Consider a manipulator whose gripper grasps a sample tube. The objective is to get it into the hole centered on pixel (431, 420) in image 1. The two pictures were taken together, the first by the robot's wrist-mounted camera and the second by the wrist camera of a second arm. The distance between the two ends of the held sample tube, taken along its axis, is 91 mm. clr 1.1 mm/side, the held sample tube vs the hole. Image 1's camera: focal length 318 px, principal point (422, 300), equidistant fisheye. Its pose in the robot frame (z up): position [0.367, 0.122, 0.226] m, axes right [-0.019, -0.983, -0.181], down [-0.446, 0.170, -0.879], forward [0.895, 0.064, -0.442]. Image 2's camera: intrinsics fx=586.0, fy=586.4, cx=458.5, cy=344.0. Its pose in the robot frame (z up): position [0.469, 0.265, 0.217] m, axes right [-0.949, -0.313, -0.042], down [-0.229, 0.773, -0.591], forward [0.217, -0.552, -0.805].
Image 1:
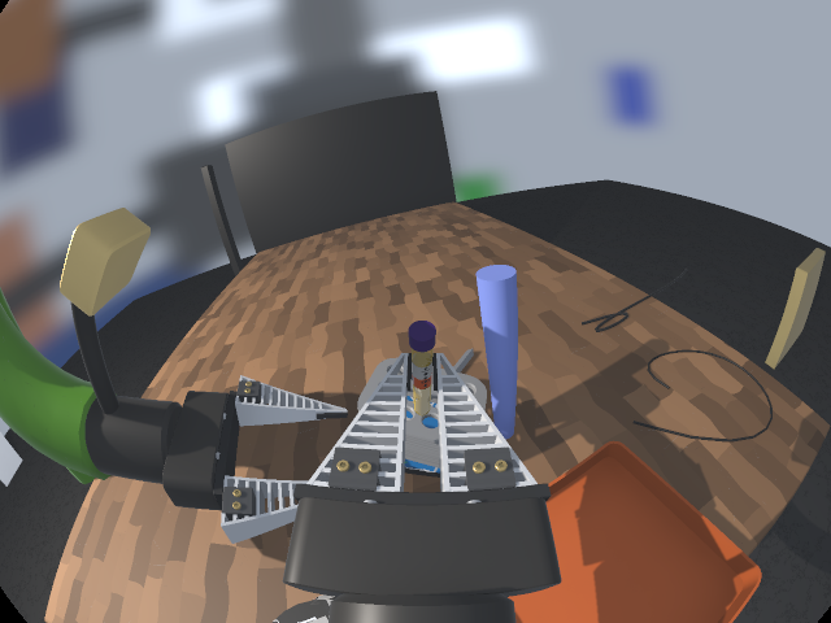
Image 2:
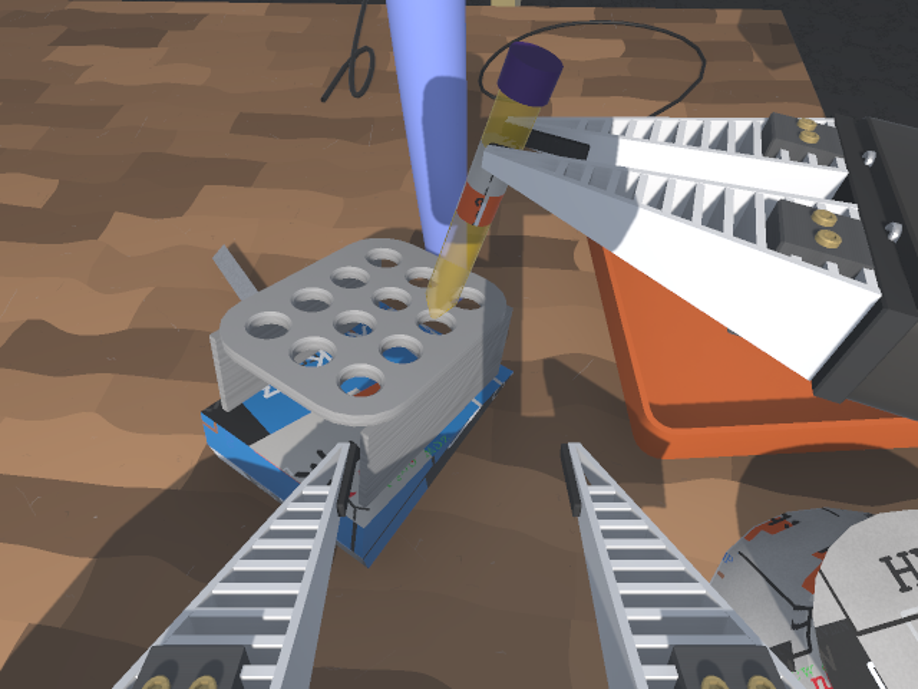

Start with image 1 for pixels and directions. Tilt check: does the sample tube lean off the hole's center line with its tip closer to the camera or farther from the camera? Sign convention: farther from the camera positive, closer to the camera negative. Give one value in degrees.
+13

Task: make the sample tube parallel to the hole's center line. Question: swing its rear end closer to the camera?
No

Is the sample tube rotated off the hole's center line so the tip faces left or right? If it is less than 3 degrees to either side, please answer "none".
Right

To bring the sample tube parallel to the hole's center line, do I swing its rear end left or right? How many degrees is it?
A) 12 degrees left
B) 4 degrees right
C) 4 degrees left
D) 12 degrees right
B

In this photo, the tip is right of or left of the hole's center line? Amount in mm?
7 mm left

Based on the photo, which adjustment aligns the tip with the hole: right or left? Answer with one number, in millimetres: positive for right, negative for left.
+7

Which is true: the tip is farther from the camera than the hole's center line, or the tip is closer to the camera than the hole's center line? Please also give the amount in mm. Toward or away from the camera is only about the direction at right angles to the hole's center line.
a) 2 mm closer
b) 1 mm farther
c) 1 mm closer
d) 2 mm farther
a

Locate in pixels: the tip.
(422, 414)

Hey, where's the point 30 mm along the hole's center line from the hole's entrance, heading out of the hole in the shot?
(437, 393)

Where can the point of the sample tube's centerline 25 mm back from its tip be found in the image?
(422, 397)

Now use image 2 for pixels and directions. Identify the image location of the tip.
(433, 316)

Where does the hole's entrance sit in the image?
(436, 321)

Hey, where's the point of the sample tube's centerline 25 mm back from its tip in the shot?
(454, 263)

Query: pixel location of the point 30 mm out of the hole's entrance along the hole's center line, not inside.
(445, 249)

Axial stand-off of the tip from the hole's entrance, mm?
8 mm

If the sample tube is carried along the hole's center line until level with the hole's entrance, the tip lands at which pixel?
(431, 334)

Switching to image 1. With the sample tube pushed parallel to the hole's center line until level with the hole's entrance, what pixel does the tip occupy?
(421, 421)

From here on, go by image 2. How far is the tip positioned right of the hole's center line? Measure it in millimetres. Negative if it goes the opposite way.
-1

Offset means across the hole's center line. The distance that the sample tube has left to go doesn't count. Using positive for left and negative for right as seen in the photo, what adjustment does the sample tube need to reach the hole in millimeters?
-1 mm

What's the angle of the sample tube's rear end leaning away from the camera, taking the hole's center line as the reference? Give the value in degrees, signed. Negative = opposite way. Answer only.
-10

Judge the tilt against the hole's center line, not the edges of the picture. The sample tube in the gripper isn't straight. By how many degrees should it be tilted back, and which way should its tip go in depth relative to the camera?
10°, tip toward the camera
